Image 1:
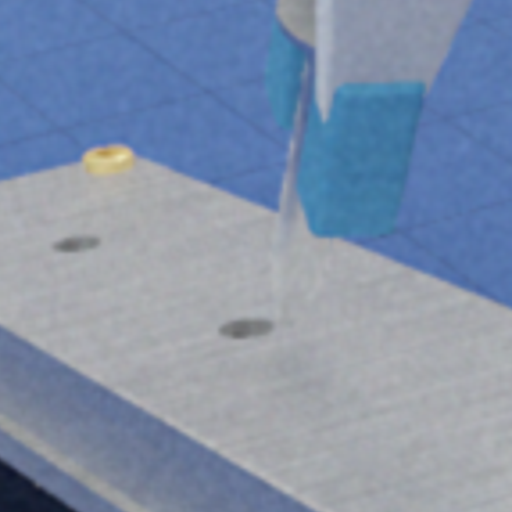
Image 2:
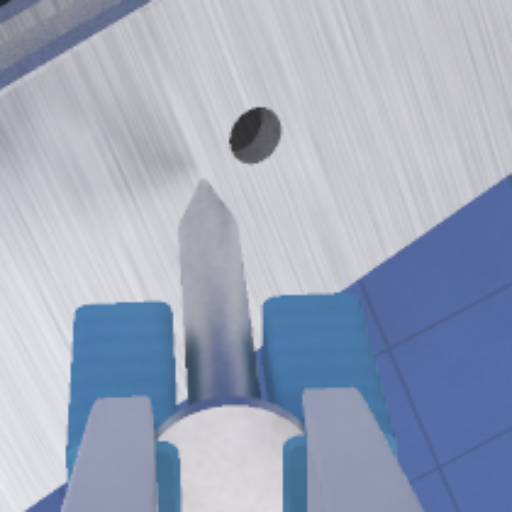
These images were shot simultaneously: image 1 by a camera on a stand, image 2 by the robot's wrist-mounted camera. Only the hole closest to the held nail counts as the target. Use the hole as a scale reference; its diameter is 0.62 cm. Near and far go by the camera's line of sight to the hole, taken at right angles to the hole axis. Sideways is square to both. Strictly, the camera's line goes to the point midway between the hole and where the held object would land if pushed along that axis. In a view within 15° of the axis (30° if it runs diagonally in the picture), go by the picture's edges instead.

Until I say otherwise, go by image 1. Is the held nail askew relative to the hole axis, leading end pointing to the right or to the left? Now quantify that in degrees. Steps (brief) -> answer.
Leading end at (285, 331)
10 mm back along its center line: (299, 258)
If it were straight, that would be at (278, 237)
The difference has a component of 19.0 px to the right
At about 10.06 px/mm, that's 19.0 / 10.06 = 1.9 mm
Its rear end leans asin(1.9 / 10) = 11° that way, so its leading end points to the left
So: 11° left
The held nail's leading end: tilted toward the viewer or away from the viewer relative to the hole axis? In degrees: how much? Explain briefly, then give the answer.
If it were straight, the held nail would be seen about 71° from end-on
It's seen about 47° from end-on
Its rear end leans 71 - 47 = 24° toward the viewer, so its leading end points away from the viewer
So: 24° away
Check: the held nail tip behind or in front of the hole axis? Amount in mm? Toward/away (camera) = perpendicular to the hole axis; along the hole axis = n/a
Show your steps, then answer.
Image 1: leading end at (285, 331), hole at (247, 328)
Image 2: leading end at (203, 182), hole at (255, 135)
Let g be the gap along the axis, d the offset away from image 1's camera, and s the offset to the right in image 1
s ≈ 3.9 mm
In image 1 it looks -0.7 mm out along the axis: 0.95 g + 0.33 d = -0.7
In image 2 it looks 6.7 mm across the axis (down is positive): -0.52 d + 0.85 s = 6.7
Solving: g = 1.5 mm, d = -6.5 mm
So: 6.5 mm in front
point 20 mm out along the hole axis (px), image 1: (232, 142)
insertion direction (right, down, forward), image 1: [0.12, 0.92, 0.38]
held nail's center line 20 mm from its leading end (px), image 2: (215, 305)
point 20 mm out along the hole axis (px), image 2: (369, 209)
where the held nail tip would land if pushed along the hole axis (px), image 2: (196, 176)
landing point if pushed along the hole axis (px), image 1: (286, 345)
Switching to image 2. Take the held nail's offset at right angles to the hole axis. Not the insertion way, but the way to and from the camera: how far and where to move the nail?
3.2 mm farther from the camera
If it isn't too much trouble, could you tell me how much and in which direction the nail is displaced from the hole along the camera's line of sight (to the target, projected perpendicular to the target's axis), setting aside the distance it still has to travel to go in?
3.2 mm toward the camera
